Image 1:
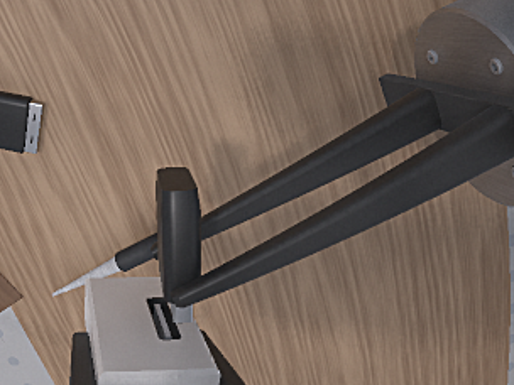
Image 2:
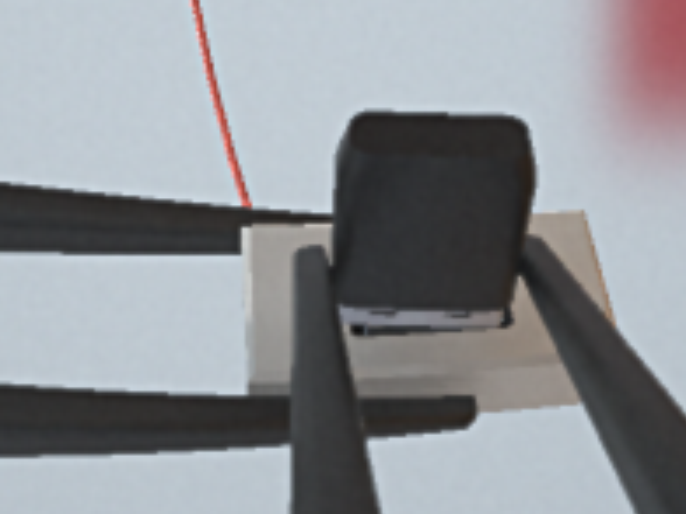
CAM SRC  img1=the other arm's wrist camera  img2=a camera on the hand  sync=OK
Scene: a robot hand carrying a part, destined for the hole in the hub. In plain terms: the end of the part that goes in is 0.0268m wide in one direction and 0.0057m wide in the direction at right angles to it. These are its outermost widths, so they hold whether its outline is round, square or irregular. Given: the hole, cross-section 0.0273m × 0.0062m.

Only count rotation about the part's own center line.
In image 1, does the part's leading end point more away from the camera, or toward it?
away
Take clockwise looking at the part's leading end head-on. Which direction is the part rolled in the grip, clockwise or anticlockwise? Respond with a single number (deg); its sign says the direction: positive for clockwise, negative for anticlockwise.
-6
